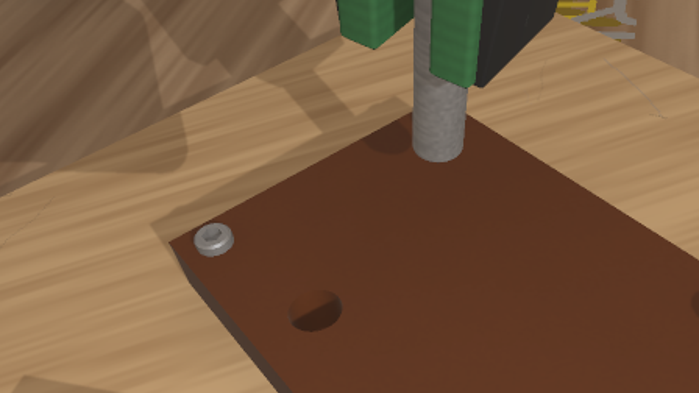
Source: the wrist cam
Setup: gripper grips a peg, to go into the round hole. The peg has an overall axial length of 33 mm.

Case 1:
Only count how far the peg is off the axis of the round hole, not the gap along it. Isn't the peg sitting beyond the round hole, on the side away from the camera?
Yes

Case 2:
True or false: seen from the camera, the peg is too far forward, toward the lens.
False

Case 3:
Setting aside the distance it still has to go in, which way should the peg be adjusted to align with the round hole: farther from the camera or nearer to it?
Nearer

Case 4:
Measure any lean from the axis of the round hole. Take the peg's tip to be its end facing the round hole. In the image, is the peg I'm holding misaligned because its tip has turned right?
No

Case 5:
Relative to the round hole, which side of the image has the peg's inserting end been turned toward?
Left

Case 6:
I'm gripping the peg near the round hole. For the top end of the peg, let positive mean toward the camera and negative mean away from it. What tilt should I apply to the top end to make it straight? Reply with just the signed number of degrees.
-5

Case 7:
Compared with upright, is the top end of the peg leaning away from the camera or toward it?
toward

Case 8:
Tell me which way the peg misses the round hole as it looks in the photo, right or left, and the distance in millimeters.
Right, 21.2 millimeters

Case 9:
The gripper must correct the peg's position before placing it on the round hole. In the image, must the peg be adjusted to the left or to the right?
To the left

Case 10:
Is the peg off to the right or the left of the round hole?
It's off to the right.
